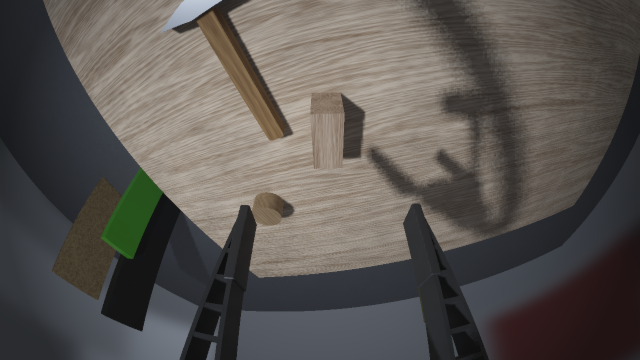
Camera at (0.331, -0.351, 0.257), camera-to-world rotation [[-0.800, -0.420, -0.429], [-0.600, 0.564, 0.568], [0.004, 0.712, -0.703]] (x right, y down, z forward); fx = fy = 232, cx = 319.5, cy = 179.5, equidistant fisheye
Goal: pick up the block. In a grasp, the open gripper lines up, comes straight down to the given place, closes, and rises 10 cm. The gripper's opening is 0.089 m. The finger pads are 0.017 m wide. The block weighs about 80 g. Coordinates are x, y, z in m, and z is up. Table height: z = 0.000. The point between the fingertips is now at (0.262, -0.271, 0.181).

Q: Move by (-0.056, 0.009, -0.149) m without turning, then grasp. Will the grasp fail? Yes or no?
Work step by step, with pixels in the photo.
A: Open fingertips: (320, 130) and (395, 131)
Their height above the table: 0.032 m
Way in: a finger hits the block at (320, 133).
Answer: Yes
